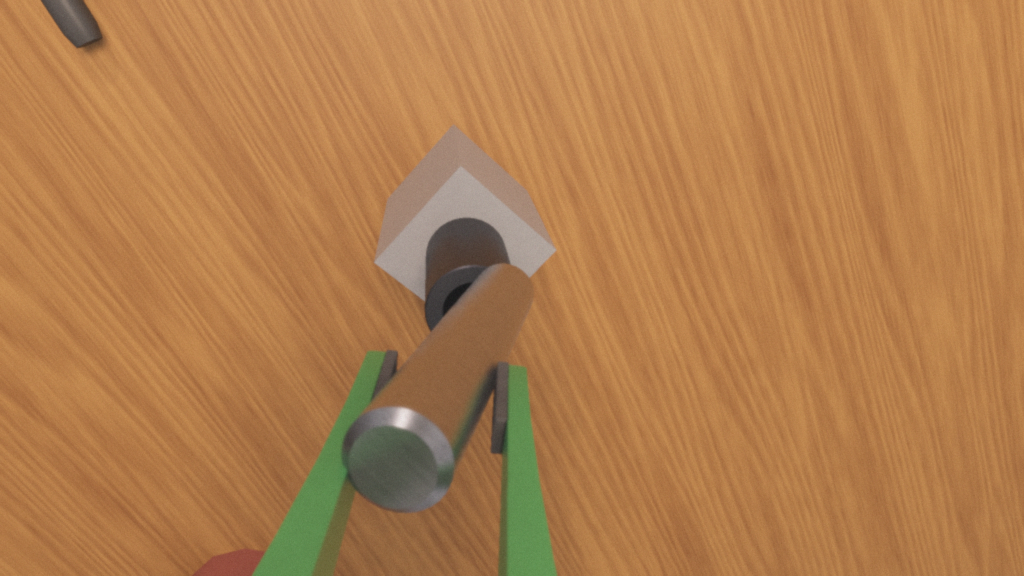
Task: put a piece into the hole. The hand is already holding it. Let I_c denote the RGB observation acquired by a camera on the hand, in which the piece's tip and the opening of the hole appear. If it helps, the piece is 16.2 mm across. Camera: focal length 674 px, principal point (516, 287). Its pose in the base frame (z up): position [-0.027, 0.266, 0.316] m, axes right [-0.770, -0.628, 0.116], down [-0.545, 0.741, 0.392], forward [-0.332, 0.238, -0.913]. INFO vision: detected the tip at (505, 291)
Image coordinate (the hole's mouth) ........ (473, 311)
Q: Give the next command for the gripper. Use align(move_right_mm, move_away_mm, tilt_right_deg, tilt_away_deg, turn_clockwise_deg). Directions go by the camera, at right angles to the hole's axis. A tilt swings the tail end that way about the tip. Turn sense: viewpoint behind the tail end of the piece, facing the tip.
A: align(-9.8, 12.6, 13, 11, 0)
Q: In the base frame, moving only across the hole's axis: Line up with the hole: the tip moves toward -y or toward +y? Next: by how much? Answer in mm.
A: +y, 15.7 mm
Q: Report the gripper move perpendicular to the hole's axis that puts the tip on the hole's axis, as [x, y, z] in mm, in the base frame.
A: [-2.8, 15.7, 0.0]
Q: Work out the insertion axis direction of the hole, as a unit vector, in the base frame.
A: [0.00, 0.00, -1.00]
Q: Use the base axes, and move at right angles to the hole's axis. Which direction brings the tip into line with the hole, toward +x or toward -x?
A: -x
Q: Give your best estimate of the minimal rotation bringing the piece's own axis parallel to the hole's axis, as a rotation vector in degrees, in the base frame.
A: [3, -17, 0]
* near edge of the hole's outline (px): (468, 282)
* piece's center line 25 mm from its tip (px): (488, 318)
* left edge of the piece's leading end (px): (482, 294)
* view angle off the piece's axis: 17 degrees
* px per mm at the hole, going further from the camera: 3.0
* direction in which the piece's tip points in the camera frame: [0.14, -0.25, 0.96]
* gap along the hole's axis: 18.0 mm
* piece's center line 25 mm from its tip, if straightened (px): (515, 333)
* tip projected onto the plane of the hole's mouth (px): (499, 267)
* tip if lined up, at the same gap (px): (477, 338)
